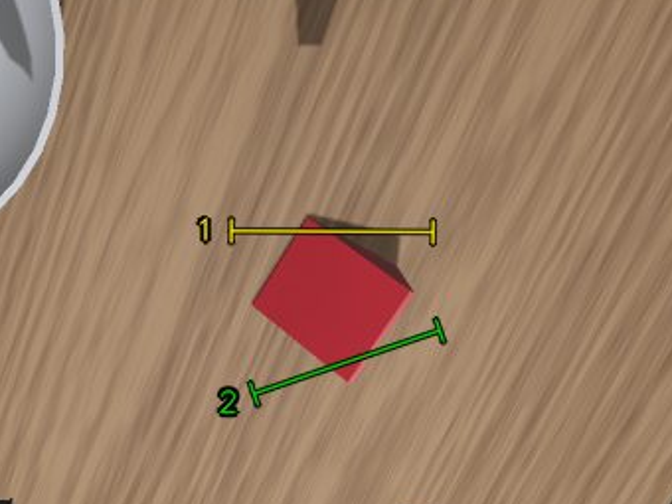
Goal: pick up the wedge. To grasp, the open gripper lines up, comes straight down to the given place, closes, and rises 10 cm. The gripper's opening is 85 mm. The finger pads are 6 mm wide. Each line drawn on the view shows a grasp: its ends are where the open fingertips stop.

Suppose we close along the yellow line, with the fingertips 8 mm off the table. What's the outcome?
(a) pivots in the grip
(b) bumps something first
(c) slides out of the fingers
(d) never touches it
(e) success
c
